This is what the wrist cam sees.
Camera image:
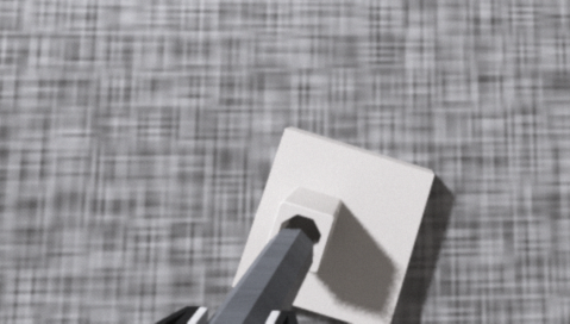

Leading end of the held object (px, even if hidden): (291, 251)
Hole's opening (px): (298, 237)
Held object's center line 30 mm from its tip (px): (252, 314)
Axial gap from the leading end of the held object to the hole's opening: 14.4 mm
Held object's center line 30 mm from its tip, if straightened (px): (262, 297)
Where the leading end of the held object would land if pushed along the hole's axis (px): (300, 235)
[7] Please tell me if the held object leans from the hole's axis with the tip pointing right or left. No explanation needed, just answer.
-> Right
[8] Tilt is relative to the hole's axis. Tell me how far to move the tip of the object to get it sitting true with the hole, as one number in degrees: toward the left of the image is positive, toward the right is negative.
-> 4°
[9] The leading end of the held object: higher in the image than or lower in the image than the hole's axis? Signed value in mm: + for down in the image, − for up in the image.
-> -0.5
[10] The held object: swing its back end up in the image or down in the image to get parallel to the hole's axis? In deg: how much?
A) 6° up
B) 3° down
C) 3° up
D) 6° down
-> A
